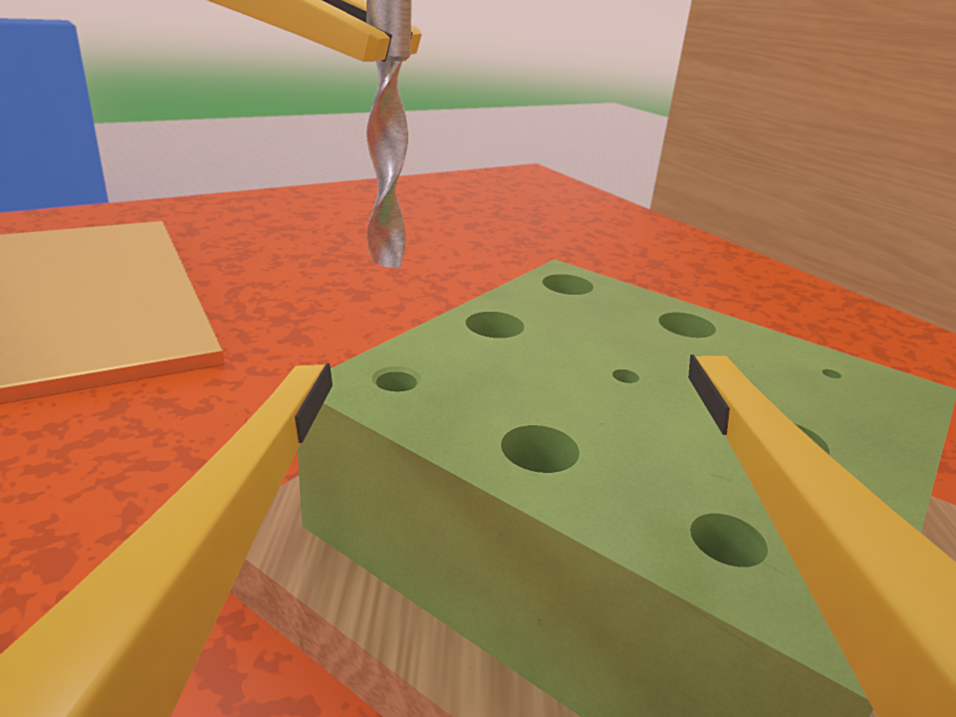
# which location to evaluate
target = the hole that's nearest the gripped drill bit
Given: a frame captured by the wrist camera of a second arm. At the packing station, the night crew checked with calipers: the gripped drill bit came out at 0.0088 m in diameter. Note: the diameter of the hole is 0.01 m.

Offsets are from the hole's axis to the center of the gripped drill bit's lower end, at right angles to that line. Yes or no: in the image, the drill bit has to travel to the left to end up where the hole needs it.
No
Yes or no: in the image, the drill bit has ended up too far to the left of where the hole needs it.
Yes
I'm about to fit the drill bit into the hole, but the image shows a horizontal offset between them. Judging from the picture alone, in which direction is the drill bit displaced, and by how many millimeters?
Left, 3.0 mm.
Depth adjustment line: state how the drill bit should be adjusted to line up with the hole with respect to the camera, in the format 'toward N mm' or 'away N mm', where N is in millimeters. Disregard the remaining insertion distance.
toward 2.1 mm
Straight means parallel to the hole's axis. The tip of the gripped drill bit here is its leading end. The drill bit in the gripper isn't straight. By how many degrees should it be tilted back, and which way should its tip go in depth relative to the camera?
4.4°, tip away from the camera
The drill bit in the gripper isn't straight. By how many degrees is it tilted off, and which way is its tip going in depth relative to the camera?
4.4°, tip toward the camera
